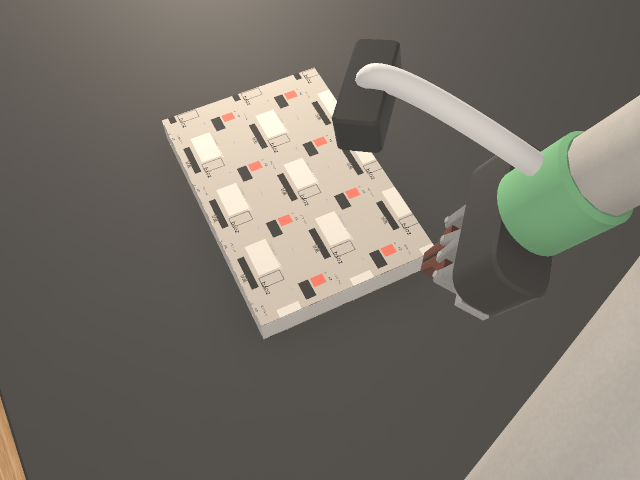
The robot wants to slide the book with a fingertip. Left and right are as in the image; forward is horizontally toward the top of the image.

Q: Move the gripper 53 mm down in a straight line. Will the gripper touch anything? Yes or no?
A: Yes
